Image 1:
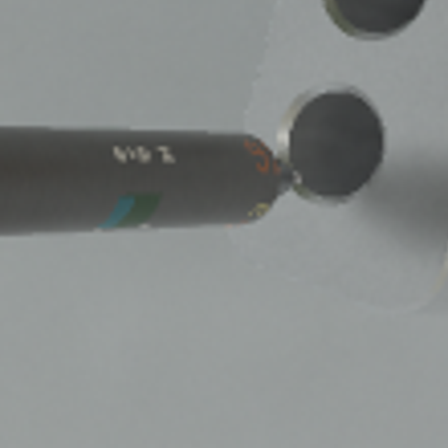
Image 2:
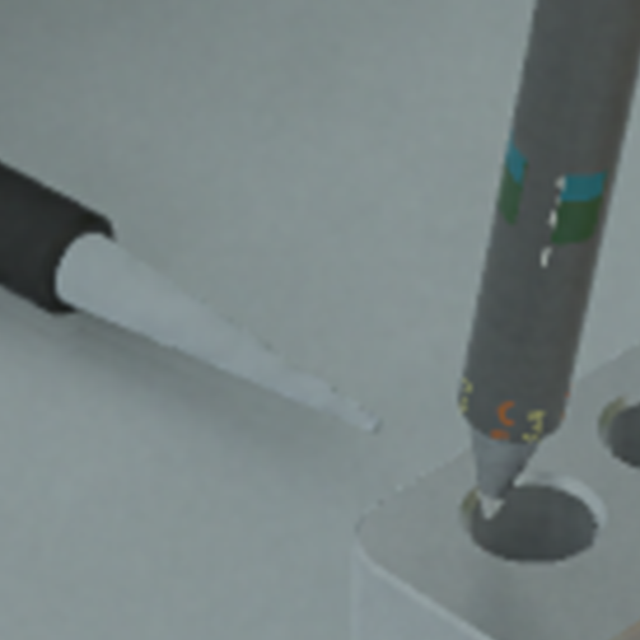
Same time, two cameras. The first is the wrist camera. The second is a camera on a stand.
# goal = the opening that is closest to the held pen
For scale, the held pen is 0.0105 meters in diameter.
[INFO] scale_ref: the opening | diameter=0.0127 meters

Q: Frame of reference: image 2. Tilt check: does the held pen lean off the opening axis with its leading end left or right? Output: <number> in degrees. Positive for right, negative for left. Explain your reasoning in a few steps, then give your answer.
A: Leading end at [488, 514]
50 mm back along its center line: [564, 147]
If it were straight, that would be at [499, 93]
The difference has a component of 67.0 px right
At about 10.89 px/mm, that's 67.0 / 10.89 = 6.2 mm
Its rear end leans asin(6.2 / 50) = 7° that way, so its leading end points left
So: -7

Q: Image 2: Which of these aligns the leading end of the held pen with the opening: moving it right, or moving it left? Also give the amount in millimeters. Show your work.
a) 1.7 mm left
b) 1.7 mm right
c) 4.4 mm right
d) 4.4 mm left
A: Leading end at [488, 514], opening at [533, 516]
Gap along the axis ≈ 2.0 mm
Pushed straight in, it lands at [487, 530]
Its miss has a component of 44.9 px left
Scale that way ≈ 10.12 px/mm
Offset = 44.9 / 10.12 = 4.4 mm
So: c

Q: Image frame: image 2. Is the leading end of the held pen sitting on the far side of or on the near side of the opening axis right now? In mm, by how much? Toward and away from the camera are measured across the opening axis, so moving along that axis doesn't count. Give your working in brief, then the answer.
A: Image 2: leading end at [488, 514], opening at [533, 516]
Image 1: leading end at [297, 177], opening at [329, 143]
Let g be the gap along the axis, d the offset away from image 2's camera, and s the offset to the right in image 2
s ≈ -4.4 mm
In image 2 it looks 0.0 mm out along the axis: 0.78 g + 0.63 d = 0.0
In image 1 it looks 4.5 mm across the axis (down is positive): -0.82 d - 0.57 s = 4.5
Solving: g = 2.0 mm, d = -2.4 mm
So: Near side, 2.4 mm

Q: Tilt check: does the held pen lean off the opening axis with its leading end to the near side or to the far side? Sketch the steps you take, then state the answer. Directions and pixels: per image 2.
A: If it were straight, the held pen would be seen about 51° from end-on
It's seen about 43° from end-on
Its rear end leans 51 - 43 = 8° to the near side, so its leading end points to the far side
So: Far side

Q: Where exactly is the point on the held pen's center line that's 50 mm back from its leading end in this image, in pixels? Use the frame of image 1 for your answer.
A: [81, 180]

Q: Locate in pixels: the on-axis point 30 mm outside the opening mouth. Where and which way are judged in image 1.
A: [169, 121]

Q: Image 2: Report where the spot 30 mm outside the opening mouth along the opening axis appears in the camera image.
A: [541, 271]

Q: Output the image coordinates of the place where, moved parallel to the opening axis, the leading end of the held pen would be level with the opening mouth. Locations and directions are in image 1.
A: [307, 179]

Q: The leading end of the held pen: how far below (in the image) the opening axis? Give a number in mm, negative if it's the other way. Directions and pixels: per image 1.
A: +4.5

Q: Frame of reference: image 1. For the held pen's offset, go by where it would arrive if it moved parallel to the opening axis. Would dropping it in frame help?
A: No

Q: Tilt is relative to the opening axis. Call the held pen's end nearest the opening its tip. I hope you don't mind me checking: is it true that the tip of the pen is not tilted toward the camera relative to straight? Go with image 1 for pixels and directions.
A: Yes

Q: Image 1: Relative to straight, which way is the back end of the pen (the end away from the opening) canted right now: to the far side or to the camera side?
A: Camera side
